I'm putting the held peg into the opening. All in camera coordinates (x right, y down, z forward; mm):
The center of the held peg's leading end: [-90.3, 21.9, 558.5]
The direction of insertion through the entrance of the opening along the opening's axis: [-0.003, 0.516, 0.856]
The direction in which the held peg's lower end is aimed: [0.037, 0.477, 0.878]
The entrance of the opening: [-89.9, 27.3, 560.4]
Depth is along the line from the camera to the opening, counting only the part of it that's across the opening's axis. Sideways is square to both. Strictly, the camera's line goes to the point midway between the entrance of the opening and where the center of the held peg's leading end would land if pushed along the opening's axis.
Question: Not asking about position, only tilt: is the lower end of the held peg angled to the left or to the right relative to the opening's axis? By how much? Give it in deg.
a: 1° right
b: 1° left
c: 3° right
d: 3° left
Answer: c
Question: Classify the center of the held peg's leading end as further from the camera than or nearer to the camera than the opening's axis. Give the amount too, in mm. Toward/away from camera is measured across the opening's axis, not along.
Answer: further, 3.6 mm
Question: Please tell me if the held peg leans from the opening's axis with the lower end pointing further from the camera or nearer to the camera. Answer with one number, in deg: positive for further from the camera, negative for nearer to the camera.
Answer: 2
